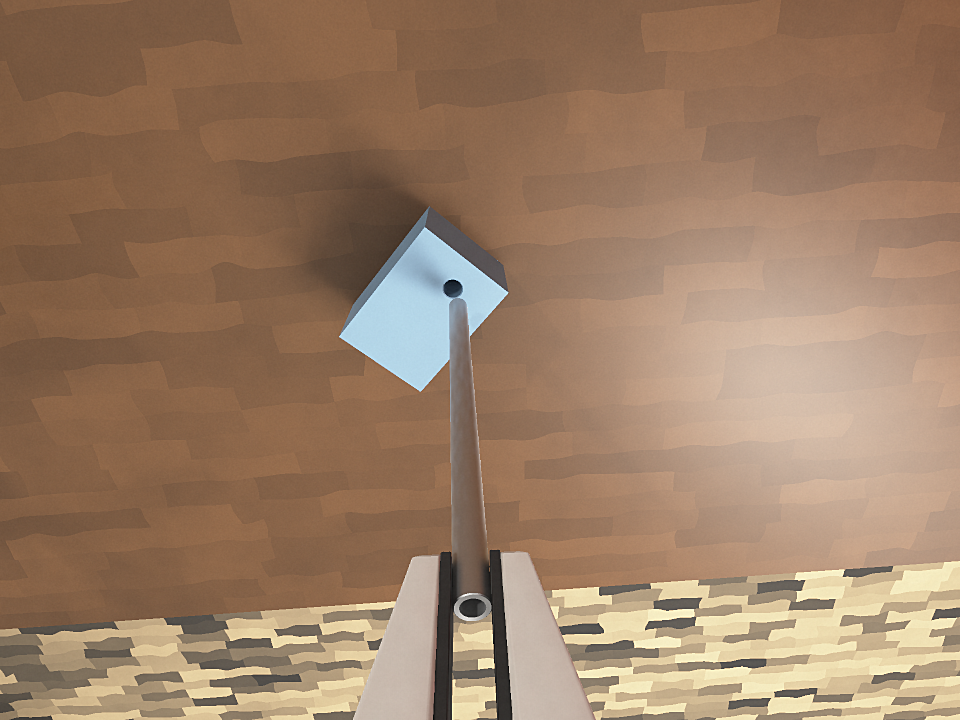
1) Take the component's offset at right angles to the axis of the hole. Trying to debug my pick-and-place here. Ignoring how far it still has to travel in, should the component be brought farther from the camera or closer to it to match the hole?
Closer
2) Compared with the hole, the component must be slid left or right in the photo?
Left
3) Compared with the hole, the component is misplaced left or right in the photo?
Right
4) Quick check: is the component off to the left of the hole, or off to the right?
It's off to the right.
